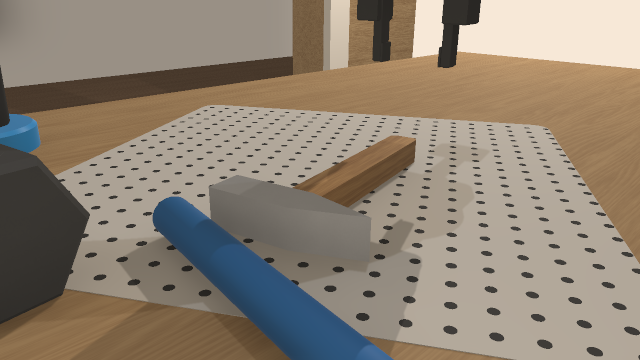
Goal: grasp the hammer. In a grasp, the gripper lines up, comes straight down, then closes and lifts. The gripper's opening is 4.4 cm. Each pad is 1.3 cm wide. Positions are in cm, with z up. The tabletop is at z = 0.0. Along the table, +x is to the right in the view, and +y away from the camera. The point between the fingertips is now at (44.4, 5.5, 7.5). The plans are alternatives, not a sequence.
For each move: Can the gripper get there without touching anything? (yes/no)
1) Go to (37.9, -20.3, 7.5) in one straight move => yes
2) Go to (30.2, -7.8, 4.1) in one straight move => yes
